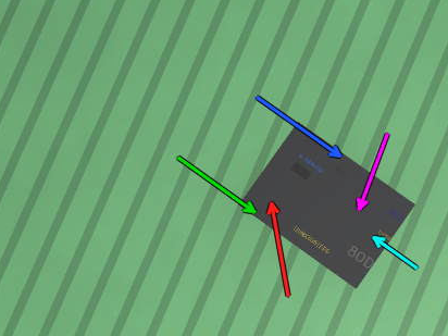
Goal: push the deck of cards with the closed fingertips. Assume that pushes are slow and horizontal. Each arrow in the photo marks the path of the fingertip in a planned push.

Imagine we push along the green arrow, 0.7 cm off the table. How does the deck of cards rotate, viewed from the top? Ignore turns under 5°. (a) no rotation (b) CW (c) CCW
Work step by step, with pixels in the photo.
The push goes from (178, 158) to (254, 211).
In the photo, it goes mostly right.
The center of mass is at (327, 203).
The push's line passes below the center of mass.
Pushing right, below the center of mass, turns it counterclockwise.
Answer: c
